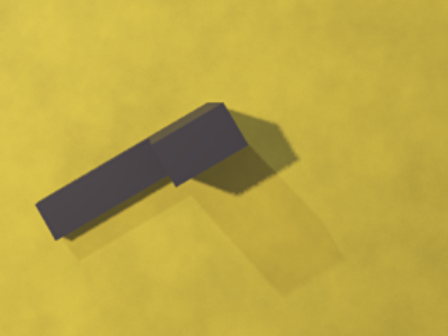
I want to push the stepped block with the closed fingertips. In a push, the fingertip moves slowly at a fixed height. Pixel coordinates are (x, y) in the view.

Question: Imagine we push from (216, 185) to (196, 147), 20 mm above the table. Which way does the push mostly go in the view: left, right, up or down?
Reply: up

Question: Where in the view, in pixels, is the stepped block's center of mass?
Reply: (167, 154)

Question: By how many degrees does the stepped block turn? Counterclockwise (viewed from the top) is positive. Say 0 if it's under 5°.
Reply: 11
